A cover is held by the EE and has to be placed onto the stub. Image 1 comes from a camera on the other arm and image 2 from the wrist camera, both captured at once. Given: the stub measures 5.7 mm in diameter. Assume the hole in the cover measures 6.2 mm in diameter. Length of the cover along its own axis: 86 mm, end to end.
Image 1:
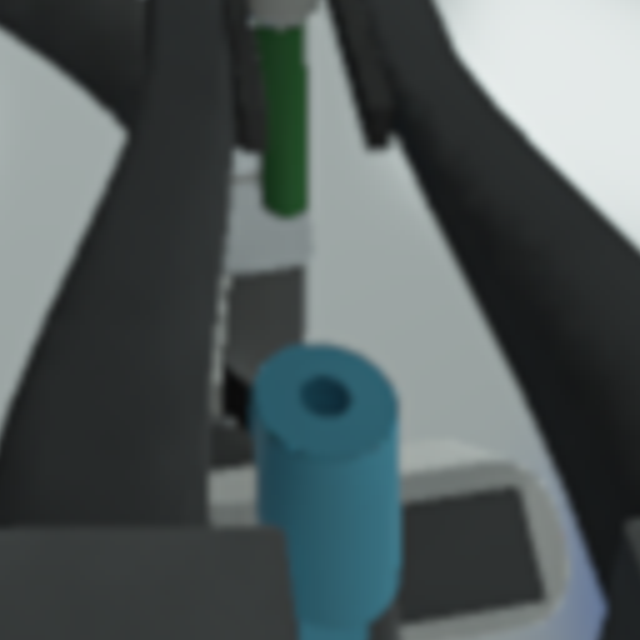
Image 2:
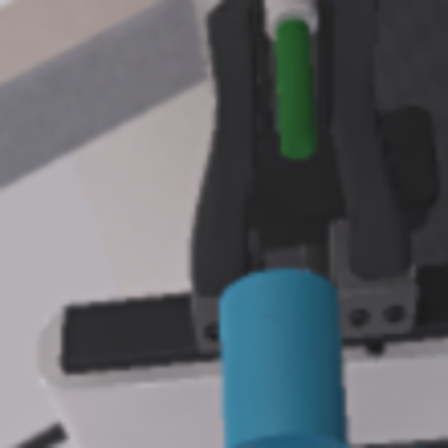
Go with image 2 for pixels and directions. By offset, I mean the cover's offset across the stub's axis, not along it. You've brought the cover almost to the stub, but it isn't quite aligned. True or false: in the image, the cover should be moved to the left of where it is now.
False
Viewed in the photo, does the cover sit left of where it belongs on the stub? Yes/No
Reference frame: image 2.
Yes
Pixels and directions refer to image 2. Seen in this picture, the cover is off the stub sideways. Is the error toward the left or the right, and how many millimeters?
Toward the left, 4.3 mm
